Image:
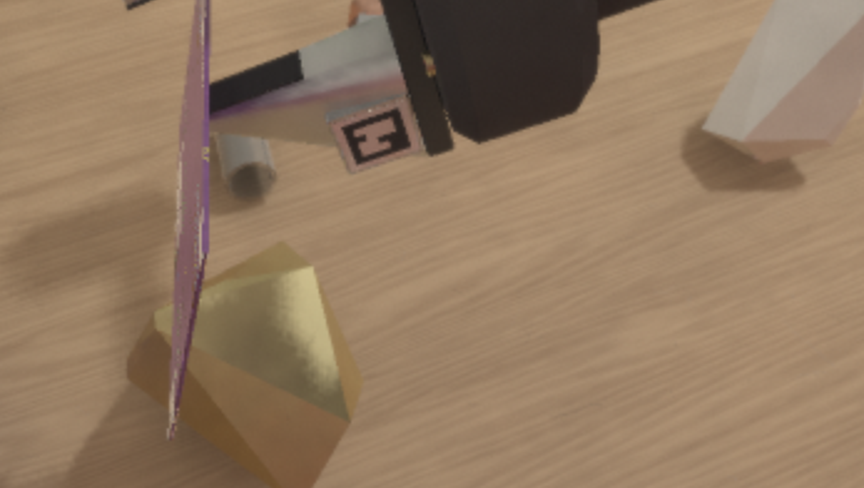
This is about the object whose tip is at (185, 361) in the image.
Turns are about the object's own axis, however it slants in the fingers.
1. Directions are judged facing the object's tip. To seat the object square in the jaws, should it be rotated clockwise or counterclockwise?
Counterclockwise
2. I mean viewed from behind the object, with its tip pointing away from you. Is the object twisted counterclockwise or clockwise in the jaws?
Counterclockwise
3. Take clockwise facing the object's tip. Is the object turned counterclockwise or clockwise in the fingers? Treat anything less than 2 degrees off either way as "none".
Clockwise
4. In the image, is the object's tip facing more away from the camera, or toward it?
Toward
